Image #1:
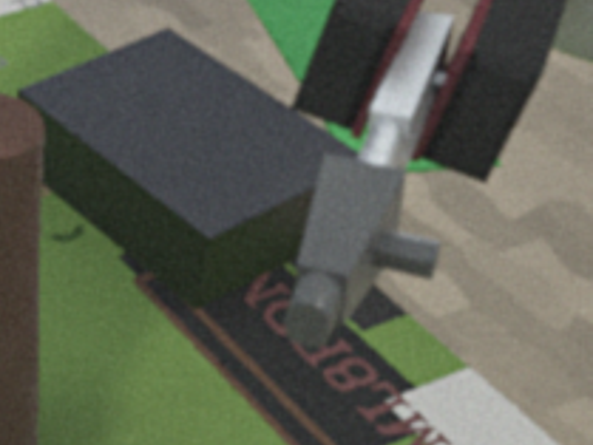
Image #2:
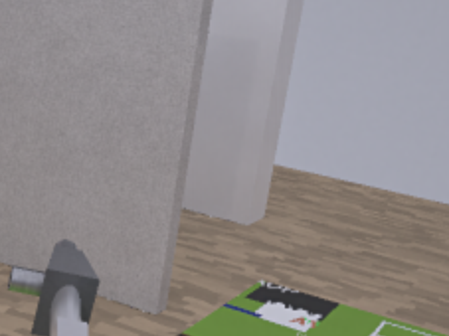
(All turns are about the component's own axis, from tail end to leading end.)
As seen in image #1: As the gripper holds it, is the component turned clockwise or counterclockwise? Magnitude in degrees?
13.4 degrees counterclockwise
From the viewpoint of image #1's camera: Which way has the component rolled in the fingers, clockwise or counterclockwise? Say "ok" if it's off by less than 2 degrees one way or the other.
counterclockwise
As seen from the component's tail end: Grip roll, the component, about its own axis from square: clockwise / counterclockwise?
clockwise
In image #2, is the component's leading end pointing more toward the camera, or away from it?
away
